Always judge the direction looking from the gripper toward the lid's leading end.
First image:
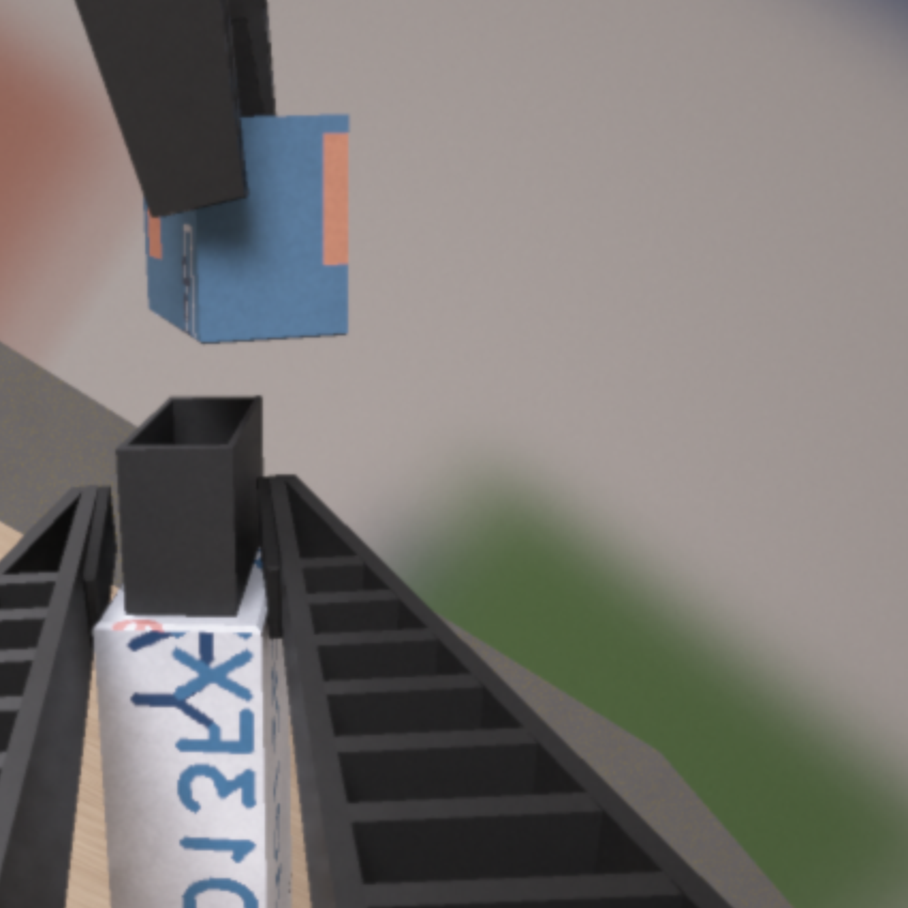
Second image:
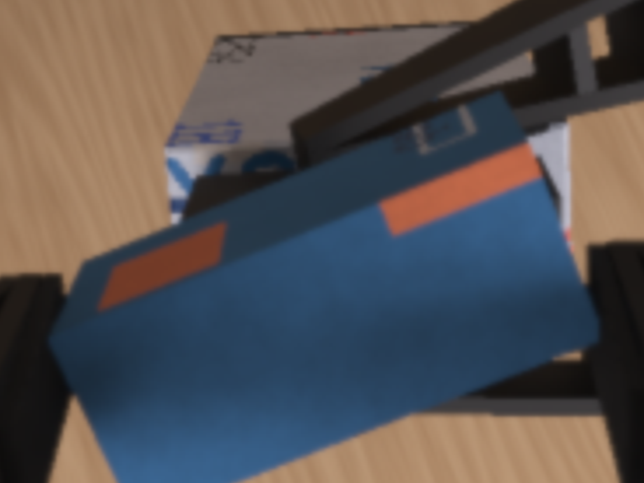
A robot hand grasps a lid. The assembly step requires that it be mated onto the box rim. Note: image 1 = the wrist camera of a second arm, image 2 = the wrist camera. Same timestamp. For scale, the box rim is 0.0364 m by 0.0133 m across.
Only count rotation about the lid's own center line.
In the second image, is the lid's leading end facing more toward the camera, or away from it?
away
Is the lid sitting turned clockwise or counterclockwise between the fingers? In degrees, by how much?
19° counterclockwise
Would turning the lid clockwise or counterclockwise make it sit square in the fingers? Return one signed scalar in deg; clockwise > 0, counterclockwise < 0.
+19
